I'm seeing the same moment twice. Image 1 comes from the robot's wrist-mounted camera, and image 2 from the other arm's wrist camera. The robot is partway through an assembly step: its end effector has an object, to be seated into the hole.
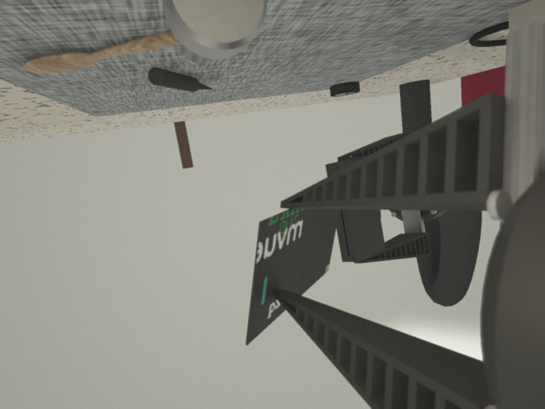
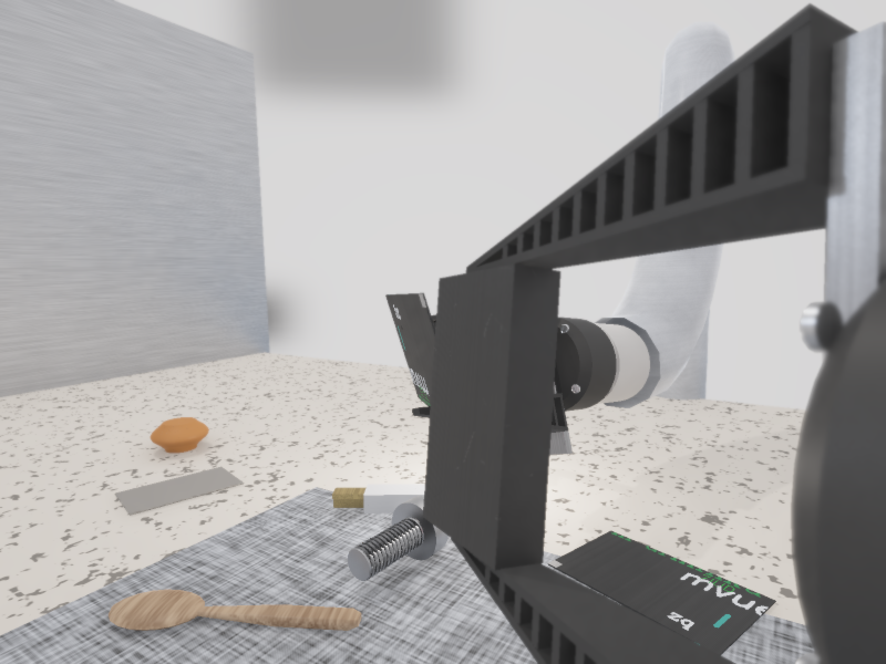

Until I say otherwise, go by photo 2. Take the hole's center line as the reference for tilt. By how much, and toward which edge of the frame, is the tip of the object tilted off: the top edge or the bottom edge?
5.4° toward the bottom edge
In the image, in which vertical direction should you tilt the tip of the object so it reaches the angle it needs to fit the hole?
Up
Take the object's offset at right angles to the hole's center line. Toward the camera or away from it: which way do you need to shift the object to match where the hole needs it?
Toward
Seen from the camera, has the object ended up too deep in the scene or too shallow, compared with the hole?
Too deep
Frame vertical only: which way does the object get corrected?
Toward the bottom
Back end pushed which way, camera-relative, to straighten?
Toward the camera.
